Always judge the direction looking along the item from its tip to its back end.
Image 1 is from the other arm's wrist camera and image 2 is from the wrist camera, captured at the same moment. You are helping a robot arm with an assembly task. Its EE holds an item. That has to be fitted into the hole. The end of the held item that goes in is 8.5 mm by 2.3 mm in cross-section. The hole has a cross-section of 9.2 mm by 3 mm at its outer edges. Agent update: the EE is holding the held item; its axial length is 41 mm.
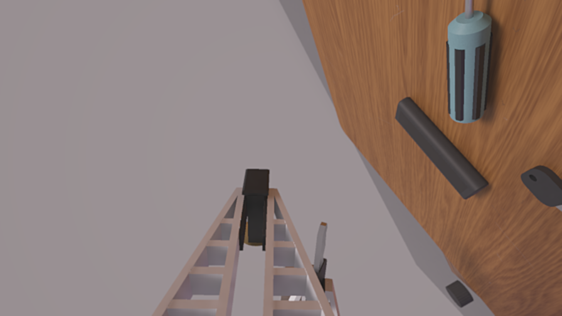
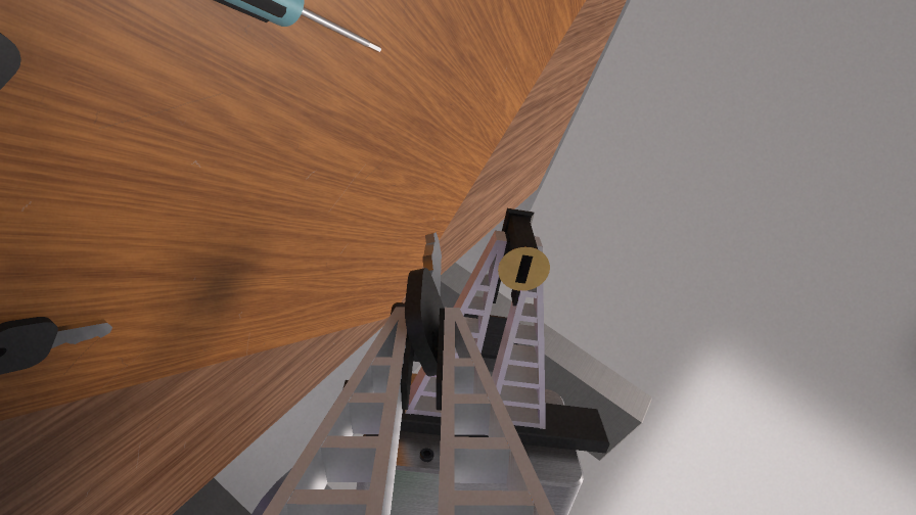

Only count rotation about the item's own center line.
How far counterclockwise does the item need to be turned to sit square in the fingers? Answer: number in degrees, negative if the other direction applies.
15
